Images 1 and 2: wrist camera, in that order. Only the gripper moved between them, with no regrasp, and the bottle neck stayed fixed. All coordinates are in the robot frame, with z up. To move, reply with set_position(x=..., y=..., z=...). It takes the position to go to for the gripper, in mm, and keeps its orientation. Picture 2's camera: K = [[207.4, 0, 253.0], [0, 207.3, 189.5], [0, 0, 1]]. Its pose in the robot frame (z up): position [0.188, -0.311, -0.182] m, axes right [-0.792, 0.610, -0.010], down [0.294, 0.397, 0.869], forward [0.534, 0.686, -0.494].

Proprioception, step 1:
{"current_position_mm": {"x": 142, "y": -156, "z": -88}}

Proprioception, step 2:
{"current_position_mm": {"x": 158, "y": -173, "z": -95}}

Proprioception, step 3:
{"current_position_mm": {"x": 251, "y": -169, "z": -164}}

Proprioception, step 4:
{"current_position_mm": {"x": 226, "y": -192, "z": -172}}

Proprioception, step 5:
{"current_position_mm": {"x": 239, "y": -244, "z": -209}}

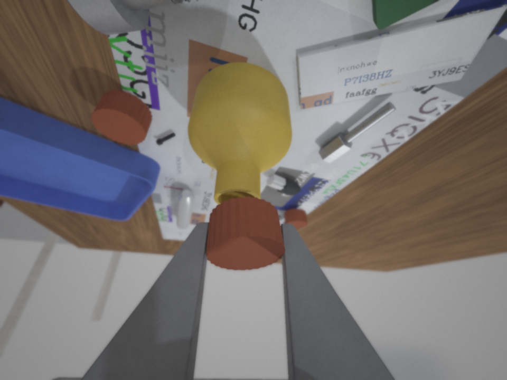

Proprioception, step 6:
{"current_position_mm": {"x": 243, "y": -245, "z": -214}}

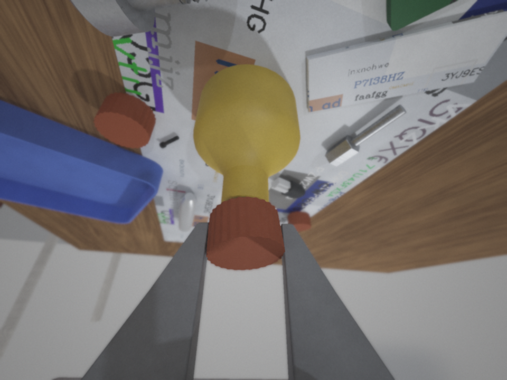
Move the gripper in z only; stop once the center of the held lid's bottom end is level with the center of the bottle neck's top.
set_position(x=243, y=-245, z=-223)

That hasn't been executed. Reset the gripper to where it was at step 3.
set_position(x=251, y=-169, z=-164)

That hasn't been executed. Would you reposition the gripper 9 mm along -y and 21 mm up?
set_position(x=243, y=-254, z=-193)
